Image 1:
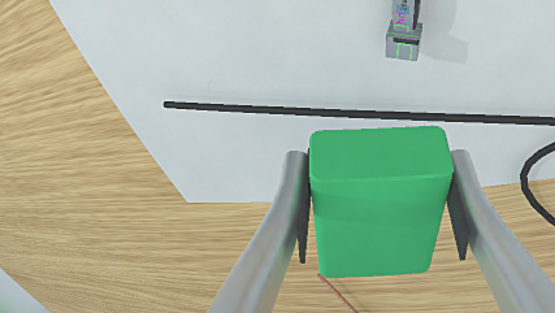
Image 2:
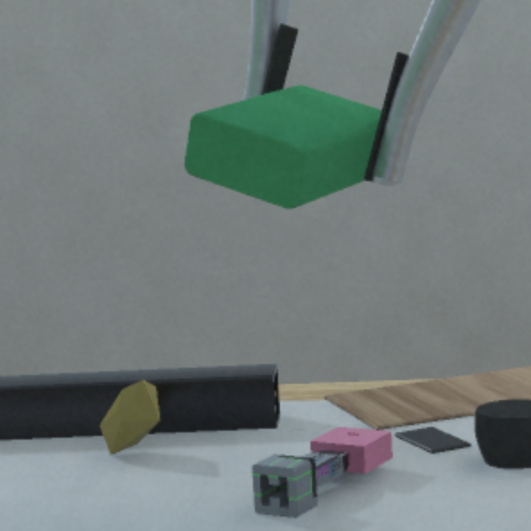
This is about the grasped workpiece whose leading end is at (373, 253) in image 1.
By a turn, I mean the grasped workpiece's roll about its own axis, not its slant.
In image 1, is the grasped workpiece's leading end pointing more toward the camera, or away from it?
away
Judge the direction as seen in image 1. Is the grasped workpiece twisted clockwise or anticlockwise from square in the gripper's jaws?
anticlockwise
